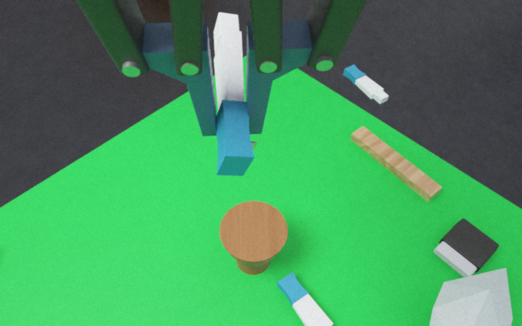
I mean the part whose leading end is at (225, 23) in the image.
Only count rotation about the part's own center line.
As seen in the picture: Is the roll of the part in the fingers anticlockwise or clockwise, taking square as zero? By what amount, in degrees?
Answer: clockwise, 14°
